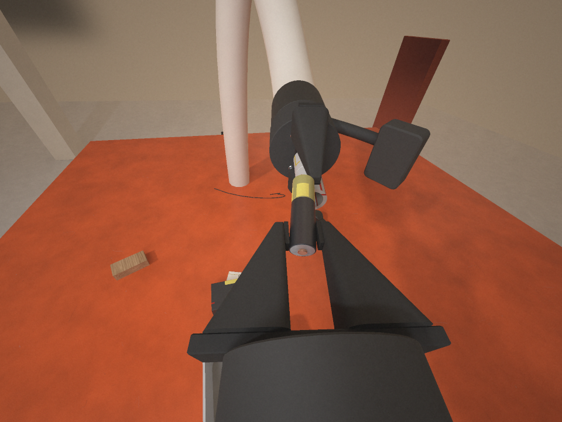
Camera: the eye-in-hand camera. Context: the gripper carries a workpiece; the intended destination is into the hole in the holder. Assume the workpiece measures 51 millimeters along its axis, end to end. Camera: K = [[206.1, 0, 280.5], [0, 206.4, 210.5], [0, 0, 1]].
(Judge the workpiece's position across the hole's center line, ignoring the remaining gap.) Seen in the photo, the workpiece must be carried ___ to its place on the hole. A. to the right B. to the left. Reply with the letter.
A
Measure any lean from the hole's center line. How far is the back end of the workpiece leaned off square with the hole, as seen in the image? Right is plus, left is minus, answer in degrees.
-7°
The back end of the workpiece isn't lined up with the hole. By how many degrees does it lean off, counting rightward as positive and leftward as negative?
-7°
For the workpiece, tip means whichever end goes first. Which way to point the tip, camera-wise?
Away from the camera.
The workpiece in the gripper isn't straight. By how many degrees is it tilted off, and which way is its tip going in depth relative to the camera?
5°, tip toward the camera
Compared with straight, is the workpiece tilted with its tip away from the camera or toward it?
It's tilted with its tip toward the camera.
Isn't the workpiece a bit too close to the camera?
Yes
